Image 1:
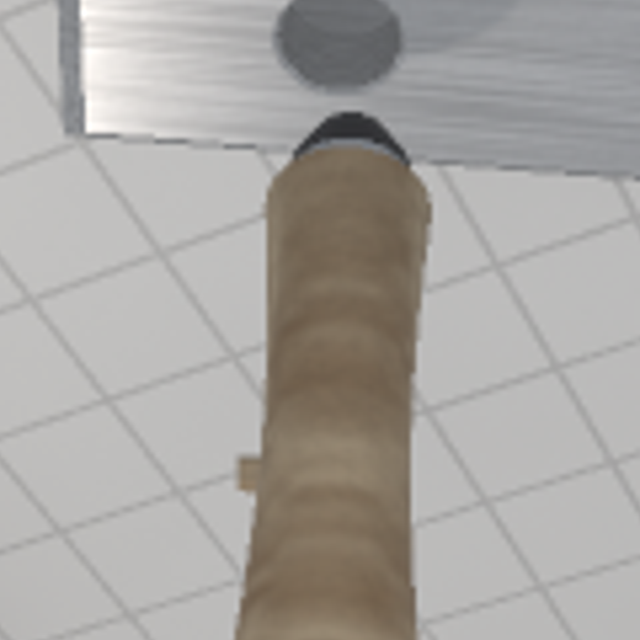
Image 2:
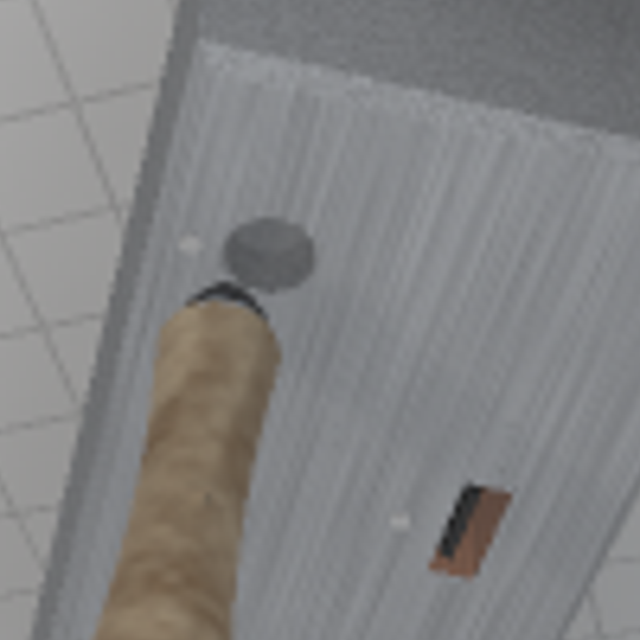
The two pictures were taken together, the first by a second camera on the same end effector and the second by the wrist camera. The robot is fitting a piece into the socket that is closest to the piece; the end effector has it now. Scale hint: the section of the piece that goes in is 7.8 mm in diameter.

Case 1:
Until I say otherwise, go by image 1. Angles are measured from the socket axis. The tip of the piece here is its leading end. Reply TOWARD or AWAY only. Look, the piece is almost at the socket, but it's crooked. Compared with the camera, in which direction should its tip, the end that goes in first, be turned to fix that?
AWAY
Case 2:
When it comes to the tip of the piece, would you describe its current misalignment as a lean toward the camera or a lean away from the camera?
Toward
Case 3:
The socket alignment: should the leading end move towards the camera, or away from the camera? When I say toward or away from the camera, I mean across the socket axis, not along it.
towards
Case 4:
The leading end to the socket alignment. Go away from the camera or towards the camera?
towards
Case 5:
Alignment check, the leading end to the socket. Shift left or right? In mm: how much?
left, 1.4 mm
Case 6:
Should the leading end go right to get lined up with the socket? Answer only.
no
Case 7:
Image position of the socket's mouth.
(339, 41)
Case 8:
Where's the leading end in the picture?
(352, 140)
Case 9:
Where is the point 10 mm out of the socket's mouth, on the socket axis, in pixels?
(330, 132)
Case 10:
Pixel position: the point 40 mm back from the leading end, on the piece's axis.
(327, 624)
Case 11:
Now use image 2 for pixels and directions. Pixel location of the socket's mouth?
(269, 258)
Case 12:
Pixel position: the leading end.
(227, 304)
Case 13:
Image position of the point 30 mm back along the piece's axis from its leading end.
(182, 544)
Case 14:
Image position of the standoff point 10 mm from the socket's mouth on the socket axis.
(267, 327)
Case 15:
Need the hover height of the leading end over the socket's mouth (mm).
6.2 mm
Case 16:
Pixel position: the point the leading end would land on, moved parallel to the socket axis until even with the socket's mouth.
(230, 262)
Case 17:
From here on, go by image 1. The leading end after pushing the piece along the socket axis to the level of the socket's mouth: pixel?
(356, 84)
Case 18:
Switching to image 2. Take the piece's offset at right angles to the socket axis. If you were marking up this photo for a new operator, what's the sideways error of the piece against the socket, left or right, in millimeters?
Left, 3.5 mm
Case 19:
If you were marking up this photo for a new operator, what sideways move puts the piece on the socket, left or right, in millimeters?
Right, 3.5 mm
